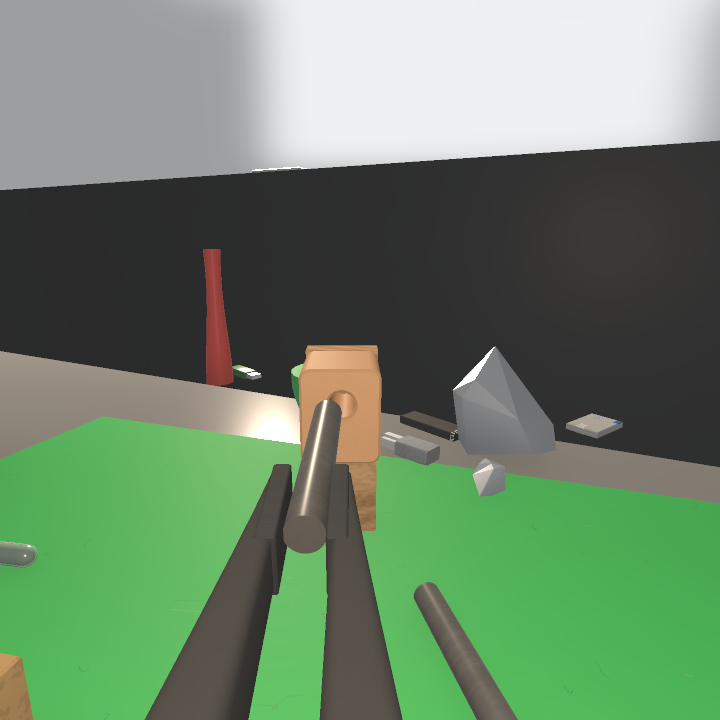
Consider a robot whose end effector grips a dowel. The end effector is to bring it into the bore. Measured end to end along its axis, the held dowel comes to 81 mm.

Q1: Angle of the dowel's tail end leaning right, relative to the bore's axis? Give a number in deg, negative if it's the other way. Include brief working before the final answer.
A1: Leading end at [328, 412]
50 mm back along its center line: [316, 473]
If it were straight, that would be at [320, 466]
The difference has a component of 3.3 px left
At about 3.2 px/mm, that's 3.3 / 3.2 = 1.0 mm
Its tail end leans asin(1.0 / 50) = 1° that way, so its leading end points right
Final answer: -1
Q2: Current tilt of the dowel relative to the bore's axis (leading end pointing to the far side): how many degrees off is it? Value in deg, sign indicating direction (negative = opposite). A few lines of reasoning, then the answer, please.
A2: Leading end at [328, 412]
50 mm back along its center line: [316, 473]
If it were straight, that would be at [320, 466]
The difference has a component of 7.7 px to the far side
At about 2.94 px/mm, that's 7.7 / 2.94 = 2.6 mm
Its tail end leans asin(2.6 / 50) = 3° that way, so its leading end points to the near side
Final answer: -3
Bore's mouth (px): [341, 405]
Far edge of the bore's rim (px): [340, 418]
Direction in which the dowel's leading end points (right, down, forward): [0.03, -0.29, 0.96]
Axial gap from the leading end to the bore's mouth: 10.6 mm
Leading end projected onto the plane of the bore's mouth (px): [329, 404]
